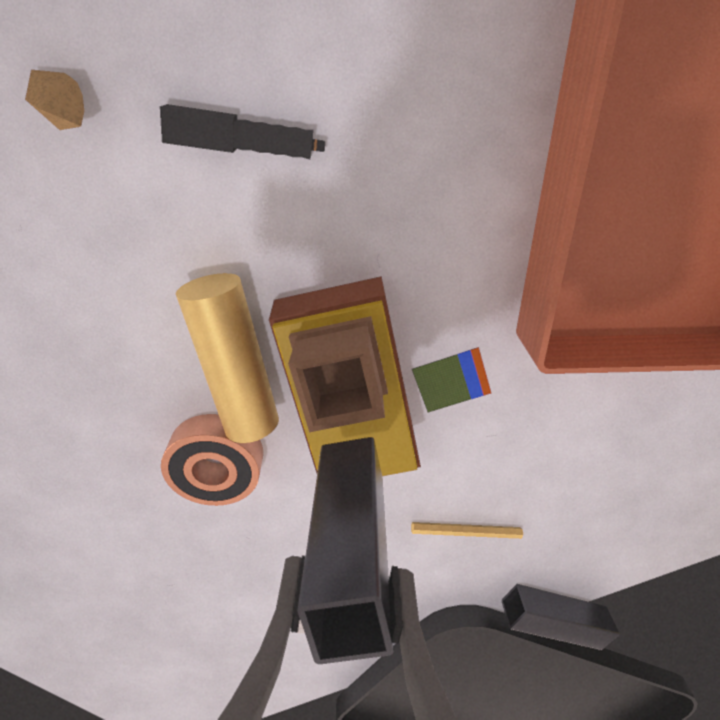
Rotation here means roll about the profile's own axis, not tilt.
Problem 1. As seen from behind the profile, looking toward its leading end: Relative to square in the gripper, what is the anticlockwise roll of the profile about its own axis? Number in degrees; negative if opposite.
19
